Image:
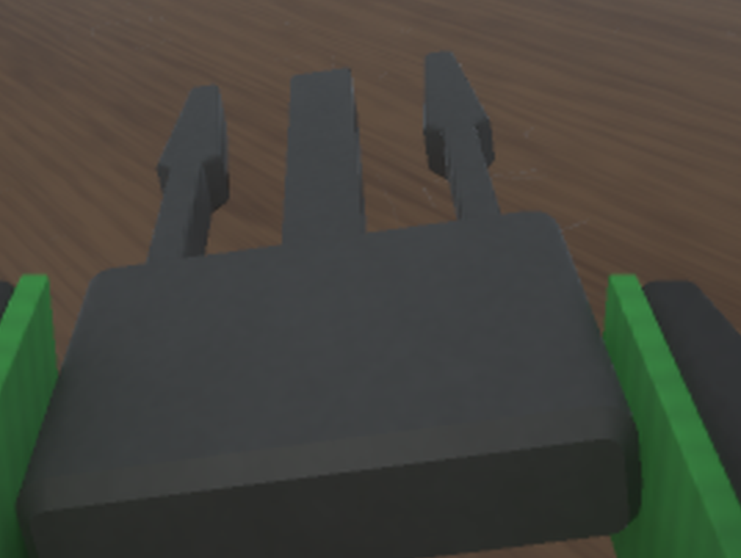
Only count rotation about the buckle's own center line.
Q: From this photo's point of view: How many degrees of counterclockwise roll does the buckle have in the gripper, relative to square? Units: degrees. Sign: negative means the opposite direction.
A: 9
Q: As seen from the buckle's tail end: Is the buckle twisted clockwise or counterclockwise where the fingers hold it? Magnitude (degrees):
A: Counterclockwise, 9°
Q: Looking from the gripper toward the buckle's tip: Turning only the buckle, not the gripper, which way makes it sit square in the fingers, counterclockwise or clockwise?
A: Clockwise
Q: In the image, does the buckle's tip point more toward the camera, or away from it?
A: Away
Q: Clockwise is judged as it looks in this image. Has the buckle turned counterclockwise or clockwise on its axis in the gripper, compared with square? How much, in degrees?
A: Counterclockwise, 9°
